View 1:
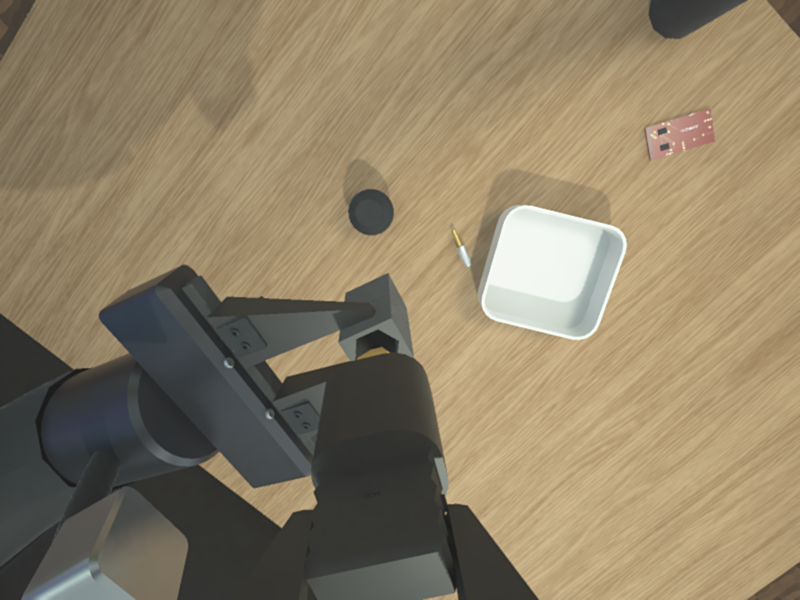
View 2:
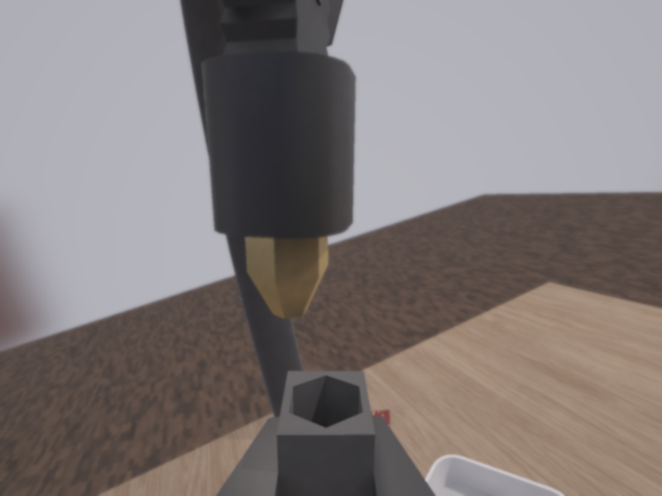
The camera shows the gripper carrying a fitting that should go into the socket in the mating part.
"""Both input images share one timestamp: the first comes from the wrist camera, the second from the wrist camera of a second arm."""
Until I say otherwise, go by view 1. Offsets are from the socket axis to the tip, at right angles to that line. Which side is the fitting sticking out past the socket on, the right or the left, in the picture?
right
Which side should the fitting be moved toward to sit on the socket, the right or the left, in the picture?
left
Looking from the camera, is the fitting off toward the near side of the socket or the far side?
Near side
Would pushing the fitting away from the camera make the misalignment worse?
No
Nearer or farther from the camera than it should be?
nearer
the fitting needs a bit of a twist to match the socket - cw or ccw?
ccw
